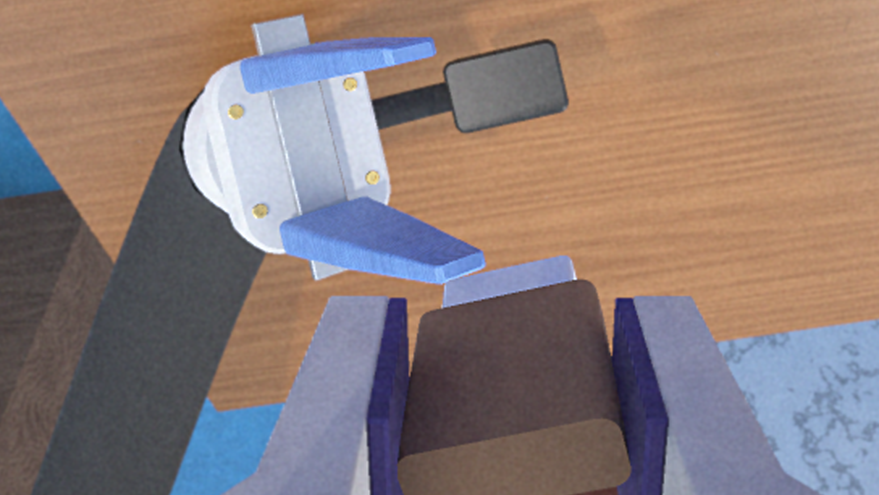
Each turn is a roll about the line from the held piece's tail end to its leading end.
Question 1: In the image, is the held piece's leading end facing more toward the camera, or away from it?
Away
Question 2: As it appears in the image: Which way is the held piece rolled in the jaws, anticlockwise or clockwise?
Anticlockwise
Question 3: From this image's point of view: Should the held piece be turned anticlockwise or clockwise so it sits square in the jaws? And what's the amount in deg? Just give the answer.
15° clockwise
